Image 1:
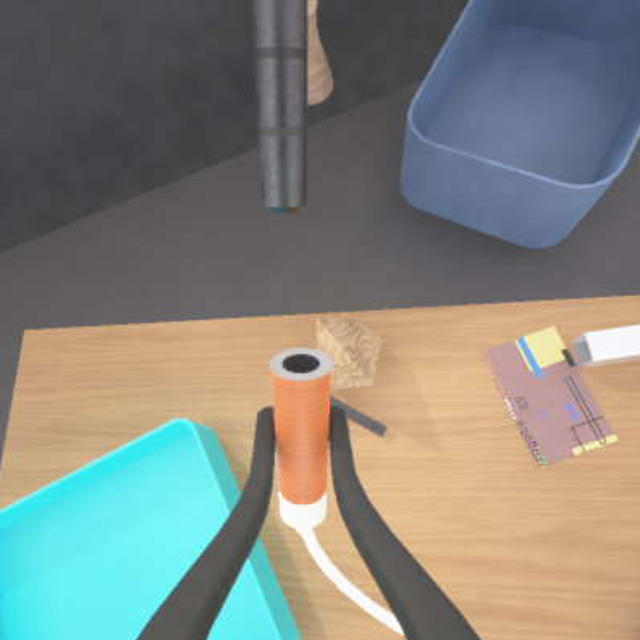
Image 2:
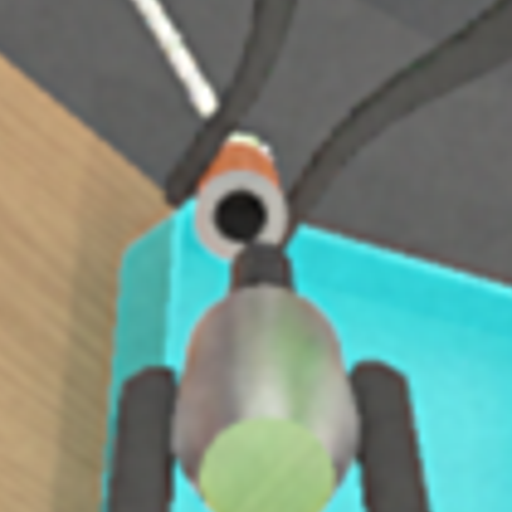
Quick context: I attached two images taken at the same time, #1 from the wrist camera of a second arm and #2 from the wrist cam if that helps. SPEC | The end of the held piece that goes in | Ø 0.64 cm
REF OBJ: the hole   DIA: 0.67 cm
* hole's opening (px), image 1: (300, 363)
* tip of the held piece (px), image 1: (284, 210)
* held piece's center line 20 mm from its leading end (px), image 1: (280, 23)
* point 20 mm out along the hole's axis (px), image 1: (299, 247)
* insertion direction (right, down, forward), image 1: [0.02, 0.84, 0.54]
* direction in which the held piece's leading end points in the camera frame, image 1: [0.01, 0.85, 0.53]
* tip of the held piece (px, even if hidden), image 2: (261, 269)
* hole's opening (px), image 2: (240, 216)
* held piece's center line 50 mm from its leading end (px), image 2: (266, 465)
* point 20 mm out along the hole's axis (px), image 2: (242, 251)
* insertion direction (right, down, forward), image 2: [-0.04, -0.26, 0.96]
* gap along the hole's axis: 2.5 cm
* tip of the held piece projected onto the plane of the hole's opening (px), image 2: (256, 222)
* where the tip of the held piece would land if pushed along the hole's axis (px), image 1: (289, 365)
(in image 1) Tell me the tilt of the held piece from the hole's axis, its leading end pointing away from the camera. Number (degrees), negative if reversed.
-1
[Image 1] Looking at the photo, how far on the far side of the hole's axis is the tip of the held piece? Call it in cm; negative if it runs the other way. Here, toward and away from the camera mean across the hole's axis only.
0.0
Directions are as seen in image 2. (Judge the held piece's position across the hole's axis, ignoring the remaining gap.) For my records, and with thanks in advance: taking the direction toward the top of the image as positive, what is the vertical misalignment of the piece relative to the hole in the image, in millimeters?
-1 mm
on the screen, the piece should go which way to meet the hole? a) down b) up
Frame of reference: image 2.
b
